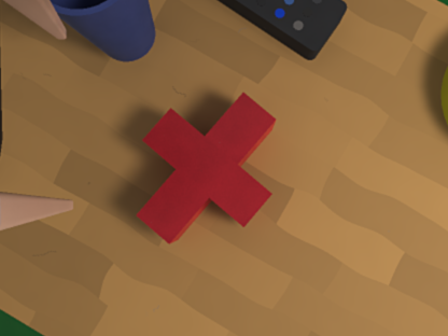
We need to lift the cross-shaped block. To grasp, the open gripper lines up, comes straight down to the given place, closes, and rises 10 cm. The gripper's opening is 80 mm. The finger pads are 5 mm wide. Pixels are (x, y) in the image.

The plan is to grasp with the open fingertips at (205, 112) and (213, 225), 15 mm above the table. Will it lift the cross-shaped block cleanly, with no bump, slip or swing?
Yes.
